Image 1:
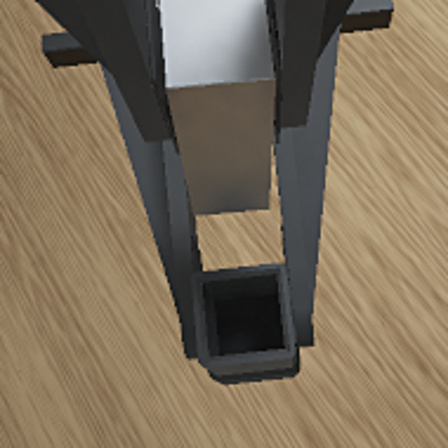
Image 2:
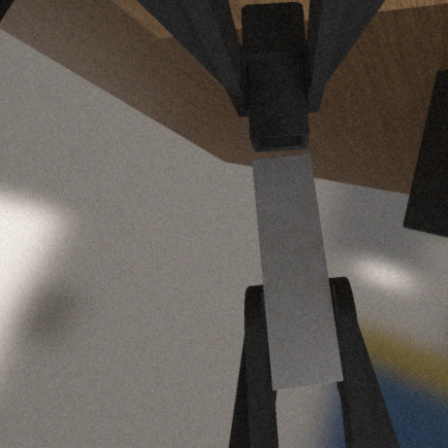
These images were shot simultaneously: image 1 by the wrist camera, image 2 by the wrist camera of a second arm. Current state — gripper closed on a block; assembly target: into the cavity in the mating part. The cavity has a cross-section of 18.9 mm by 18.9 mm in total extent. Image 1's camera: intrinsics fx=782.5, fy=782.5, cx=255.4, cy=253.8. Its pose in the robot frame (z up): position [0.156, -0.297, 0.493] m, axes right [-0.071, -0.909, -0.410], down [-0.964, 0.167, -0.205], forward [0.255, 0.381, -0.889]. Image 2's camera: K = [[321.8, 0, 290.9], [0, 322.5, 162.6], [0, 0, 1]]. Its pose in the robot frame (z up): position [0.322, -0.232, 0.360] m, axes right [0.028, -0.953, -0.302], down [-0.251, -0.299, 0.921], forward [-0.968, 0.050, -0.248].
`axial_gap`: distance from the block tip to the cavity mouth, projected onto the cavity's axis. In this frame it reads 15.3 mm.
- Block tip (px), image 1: (228, 178)
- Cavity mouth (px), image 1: (242, 314)
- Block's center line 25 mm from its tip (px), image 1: (224, 131)
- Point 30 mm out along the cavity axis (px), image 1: (233, 294)
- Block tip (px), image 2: (282, 164)
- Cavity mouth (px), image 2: (280, 143)
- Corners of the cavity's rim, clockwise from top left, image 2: (256, 138), (303, 136), (301, 148), (260, 150)
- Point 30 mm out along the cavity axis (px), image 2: (284, 214)
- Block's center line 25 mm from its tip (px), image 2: (291, 242)
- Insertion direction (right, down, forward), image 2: [-0.06, -0.98, 0.21]
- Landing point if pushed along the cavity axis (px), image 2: (279, 119)
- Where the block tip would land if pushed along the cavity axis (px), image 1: (233, 196)
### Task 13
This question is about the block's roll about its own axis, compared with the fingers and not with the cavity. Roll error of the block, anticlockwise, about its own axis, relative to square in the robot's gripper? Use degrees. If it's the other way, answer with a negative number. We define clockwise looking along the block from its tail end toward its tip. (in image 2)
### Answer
0
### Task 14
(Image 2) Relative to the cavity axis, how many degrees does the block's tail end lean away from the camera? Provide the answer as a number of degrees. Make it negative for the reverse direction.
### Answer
-5
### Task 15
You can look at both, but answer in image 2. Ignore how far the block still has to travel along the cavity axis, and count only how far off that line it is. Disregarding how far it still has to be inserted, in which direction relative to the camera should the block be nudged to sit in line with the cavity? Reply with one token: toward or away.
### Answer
away
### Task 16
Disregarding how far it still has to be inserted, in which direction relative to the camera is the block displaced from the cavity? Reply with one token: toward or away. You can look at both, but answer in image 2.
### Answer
toward
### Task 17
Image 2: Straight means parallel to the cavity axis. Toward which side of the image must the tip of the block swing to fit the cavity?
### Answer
Right
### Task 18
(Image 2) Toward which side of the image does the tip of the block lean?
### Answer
Left
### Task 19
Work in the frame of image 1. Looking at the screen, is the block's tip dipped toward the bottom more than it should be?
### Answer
Yes
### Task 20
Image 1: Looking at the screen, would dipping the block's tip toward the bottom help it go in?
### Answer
No
